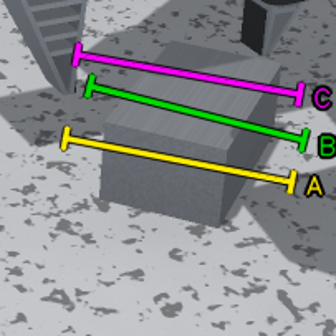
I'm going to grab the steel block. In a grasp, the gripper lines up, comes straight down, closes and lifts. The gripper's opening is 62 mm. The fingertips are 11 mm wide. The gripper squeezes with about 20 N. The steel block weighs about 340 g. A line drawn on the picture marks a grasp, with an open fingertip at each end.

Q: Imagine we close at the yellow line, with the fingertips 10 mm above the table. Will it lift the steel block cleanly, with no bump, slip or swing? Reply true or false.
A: true
